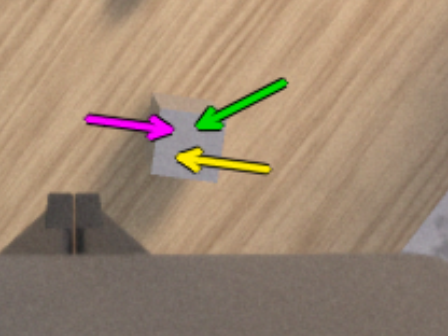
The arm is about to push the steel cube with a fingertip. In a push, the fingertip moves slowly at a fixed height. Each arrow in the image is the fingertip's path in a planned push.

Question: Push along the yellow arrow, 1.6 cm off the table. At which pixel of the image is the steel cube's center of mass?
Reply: [183, 135]

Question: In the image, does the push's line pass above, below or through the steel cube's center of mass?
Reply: Below it

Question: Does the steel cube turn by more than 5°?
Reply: Yes.
